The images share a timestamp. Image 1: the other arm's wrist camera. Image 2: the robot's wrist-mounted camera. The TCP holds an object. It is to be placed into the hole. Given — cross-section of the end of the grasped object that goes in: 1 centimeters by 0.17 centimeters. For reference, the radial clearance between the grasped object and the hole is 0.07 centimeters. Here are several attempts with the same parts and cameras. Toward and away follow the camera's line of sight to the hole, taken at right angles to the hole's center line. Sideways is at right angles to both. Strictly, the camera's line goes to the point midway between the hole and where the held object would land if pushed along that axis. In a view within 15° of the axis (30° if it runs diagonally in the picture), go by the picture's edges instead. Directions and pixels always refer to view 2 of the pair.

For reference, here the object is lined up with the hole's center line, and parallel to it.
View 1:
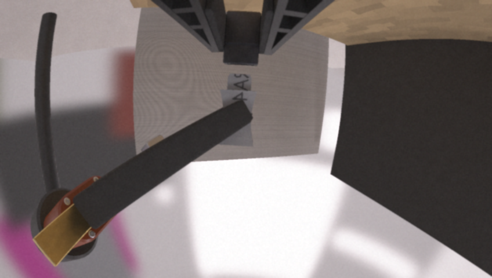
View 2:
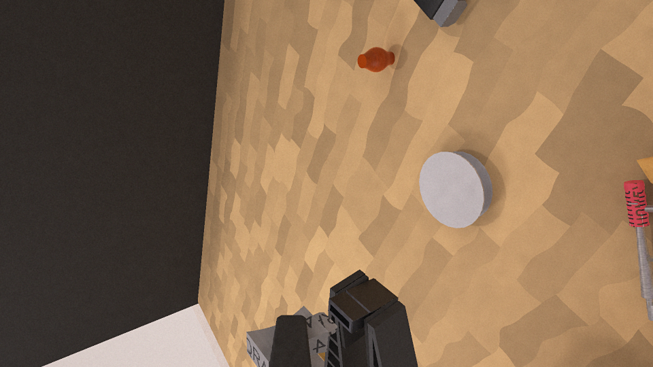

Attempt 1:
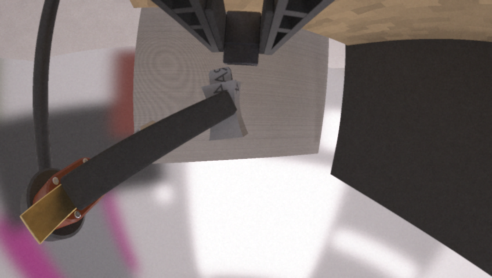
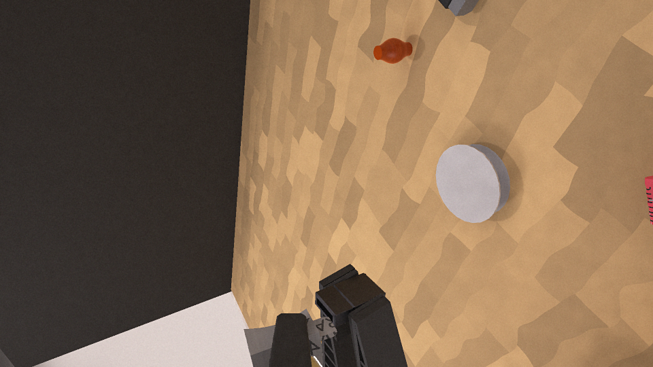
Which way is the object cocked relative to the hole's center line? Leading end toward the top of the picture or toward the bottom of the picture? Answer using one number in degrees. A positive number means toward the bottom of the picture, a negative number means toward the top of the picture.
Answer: 5
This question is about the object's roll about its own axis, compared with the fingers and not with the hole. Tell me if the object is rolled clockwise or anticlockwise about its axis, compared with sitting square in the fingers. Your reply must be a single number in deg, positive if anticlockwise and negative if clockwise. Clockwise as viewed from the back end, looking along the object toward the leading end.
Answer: 11
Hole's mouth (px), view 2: (324, 309)
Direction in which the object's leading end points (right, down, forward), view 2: [0.94, -0.23, 0.27]
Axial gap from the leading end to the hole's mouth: 2 mm

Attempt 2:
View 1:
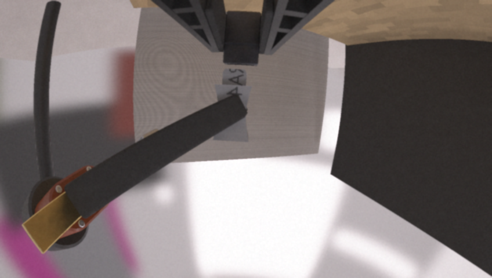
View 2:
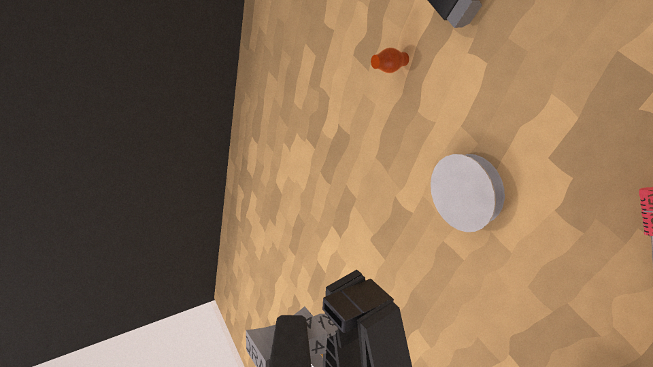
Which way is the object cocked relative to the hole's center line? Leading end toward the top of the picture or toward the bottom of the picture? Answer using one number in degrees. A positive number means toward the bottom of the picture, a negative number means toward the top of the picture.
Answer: 0
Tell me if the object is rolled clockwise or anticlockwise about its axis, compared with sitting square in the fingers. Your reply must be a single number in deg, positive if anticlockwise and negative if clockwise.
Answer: 0
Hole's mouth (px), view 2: (332, 315)
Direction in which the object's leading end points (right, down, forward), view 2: [0.83, -0.20, 0.52]
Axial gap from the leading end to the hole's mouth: 2 mm
